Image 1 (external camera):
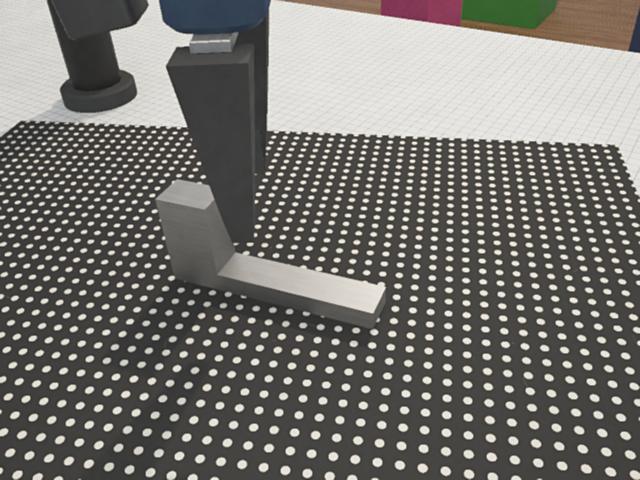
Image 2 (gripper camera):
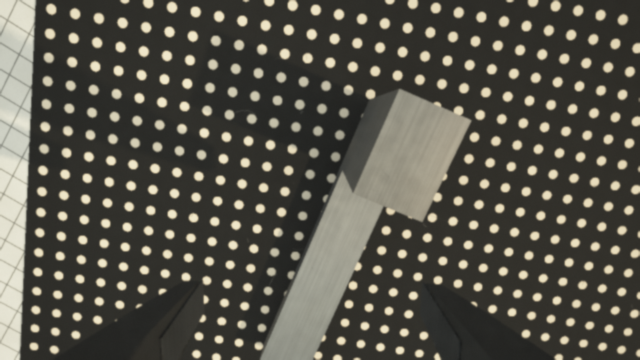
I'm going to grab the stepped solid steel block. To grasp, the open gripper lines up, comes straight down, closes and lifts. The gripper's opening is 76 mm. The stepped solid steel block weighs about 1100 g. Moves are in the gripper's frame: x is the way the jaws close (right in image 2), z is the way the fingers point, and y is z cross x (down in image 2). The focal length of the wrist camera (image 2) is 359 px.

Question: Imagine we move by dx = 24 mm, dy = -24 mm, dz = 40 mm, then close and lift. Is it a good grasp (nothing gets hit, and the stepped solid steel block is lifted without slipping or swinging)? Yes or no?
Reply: No
